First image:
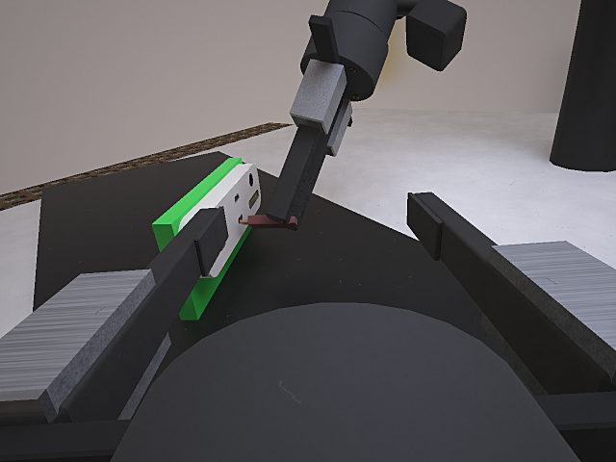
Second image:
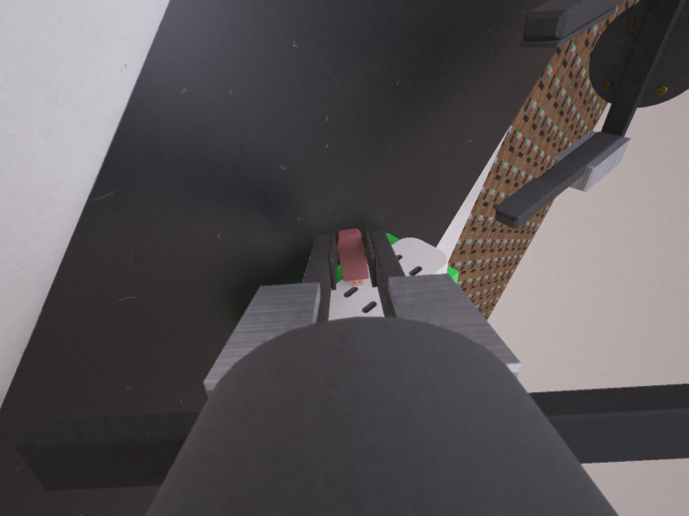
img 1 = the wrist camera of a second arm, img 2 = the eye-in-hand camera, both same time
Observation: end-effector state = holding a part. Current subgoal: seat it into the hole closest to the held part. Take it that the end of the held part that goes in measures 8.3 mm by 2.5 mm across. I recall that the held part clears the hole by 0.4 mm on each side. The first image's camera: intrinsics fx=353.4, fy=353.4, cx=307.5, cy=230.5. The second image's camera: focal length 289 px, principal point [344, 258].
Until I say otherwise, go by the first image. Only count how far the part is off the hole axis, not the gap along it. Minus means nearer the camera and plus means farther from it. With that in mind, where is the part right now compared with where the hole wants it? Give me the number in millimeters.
-5 mm
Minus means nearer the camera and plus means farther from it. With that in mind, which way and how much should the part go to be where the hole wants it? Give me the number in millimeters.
+5 mm
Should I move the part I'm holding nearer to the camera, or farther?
I should move it farther.
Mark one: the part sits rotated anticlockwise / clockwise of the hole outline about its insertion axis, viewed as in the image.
clockwise
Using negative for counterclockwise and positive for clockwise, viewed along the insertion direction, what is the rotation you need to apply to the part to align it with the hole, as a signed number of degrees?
-38°
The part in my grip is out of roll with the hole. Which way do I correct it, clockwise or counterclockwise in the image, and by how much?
Counterclockwise, by 38°.
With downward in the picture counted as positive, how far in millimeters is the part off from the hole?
+2 mm
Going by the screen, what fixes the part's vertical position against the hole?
Bring it higher
